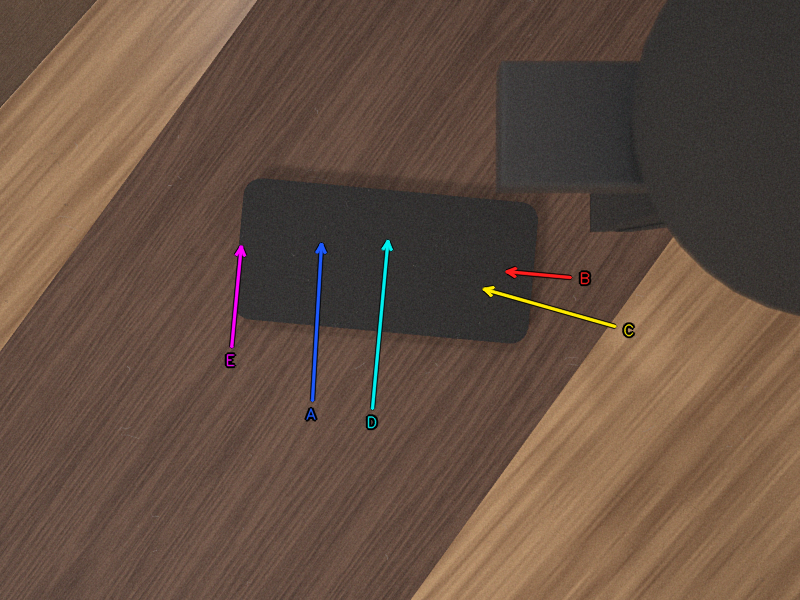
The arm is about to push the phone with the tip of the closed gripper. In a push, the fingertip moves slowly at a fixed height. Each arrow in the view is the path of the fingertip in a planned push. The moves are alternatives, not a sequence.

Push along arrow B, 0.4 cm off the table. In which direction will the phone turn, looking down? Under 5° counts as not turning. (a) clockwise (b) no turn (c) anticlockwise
b

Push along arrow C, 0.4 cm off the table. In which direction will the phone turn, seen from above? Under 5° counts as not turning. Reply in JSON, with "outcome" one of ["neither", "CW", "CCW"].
{"outcome": "neither"}

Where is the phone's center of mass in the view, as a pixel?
(386, 261)
